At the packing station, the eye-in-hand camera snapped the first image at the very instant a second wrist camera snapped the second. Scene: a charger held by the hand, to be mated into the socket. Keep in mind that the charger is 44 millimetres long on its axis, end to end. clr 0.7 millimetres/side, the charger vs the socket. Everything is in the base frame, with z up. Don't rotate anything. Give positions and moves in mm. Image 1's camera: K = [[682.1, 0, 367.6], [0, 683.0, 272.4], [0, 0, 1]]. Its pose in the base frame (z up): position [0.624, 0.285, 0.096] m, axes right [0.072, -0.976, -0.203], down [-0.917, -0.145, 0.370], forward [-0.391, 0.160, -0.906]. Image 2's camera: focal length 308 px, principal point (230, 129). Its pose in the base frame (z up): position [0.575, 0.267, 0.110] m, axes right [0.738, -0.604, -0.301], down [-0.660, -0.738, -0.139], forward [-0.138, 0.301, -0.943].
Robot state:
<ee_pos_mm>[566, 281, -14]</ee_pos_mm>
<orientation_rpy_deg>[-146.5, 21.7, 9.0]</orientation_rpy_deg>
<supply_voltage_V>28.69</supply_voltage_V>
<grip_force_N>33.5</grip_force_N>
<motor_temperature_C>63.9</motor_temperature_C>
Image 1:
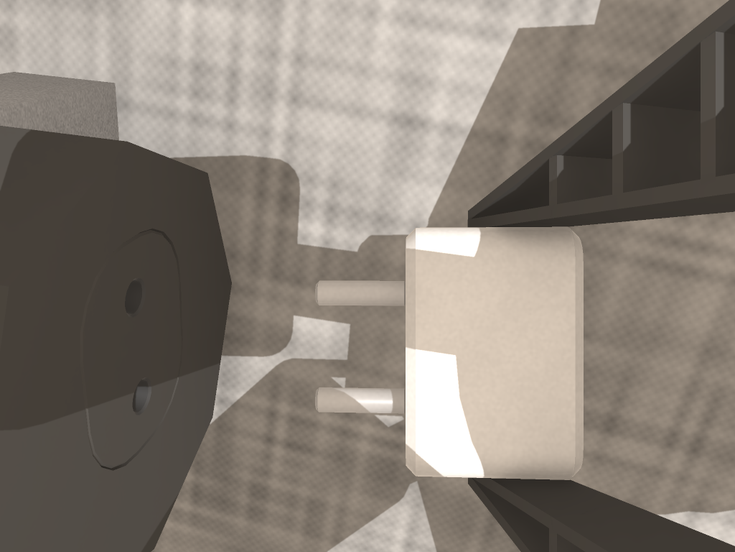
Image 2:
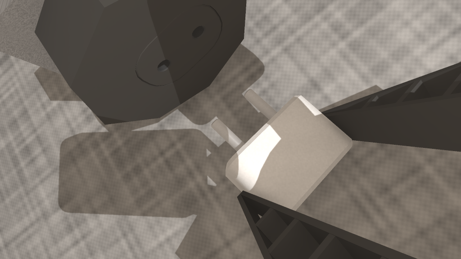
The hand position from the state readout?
[566, 281, -14]
